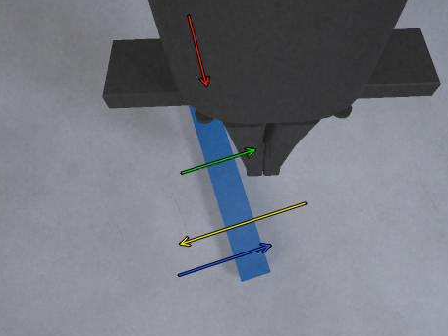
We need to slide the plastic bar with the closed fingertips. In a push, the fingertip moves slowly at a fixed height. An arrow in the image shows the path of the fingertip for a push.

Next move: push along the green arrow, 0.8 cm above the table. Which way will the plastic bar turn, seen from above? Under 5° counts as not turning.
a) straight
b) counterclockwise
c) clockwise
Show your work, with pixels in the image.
The push goes from (181, 173) to (254, 150).
In the image, it goes mostly right.
The center of mass is at (223, 171).
The push's line passes above the center of mass.
Pushing right, above the center of mass, turns it clockwise.
Answer: c
